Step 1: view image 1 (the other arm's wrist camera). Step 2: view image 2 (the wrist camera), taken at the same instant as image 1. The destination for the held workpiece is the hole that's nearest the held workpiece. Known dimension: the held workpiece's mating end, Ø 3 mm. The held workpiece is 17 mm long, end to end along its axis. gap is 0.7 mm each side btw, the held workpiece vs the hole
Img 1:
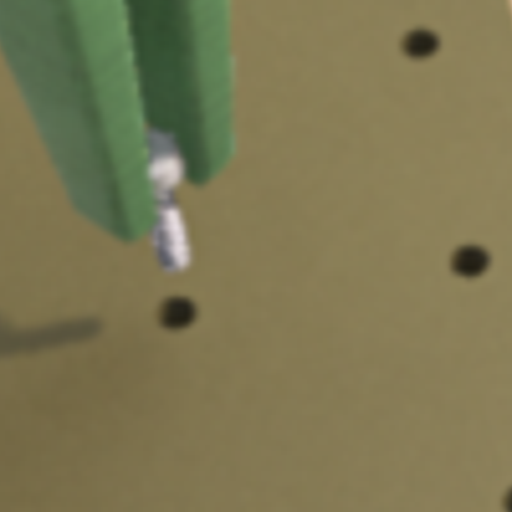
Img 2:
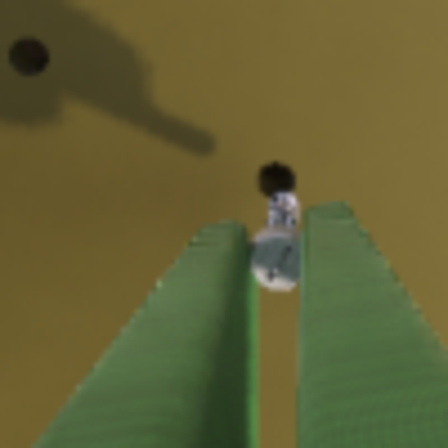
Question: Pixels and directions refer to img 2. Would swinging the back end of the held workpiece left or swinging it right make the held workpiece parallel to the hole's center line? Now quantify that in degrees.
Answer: 0°
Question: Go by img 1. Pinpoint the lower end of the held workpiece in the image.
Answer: [173, 259]
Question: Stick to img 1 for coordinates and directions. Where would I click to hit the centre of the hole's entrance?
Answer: [176, 312]
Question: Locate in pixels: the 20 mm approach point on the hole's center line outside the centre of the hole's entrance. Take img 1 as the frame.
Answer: [145, 187]
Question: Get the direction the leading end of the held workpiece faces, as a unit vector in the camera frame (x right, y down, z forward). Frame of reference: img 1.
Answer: [-0.01, 0.54, 0.84]
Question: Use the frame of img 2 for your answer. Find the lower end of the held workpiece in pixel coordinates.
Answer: [283, 205]
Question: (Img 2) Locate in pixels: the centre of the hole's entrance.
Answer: [276, 181]
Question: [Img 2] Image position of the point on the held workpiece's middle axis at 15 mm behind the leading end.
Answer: [278, 256]
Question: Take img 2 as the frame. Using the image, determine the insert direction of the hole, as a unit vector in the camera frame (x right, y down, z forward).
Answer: [0.07, -0.26, 0.96]
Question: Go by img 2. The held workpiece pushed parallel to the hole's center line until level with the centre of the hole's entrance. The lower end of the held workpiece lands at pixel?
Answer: [285, 182]
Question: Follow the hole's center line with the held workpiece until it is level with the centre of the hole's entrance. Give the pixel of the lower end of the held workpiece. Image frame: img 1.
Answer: [185, 308]
